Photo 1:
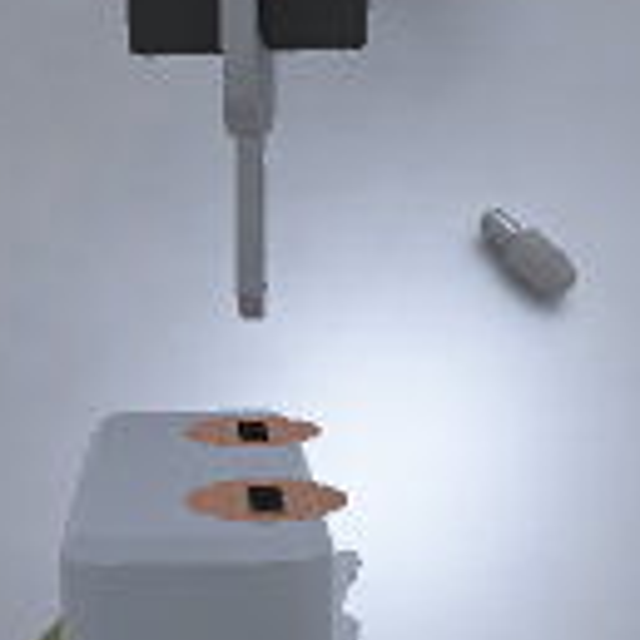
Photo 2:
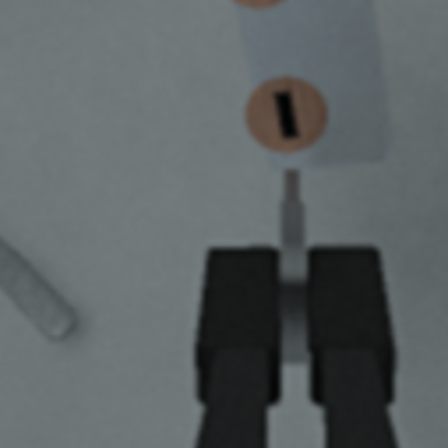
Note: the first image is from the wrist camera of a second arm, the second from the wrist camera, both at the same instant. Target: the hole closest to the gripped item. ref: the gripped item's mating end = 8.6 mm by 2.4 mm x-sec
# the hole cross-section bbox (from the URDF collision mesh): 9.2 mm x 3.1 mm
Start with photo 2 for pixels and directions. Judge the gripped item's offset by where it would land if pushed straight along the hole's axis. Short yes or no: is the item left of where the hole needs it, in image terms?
No

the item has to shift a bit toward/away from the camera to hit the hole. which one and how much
toward, 7.7 mm

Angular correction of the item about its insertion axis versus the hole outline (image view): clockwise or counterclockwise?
counterclockwise
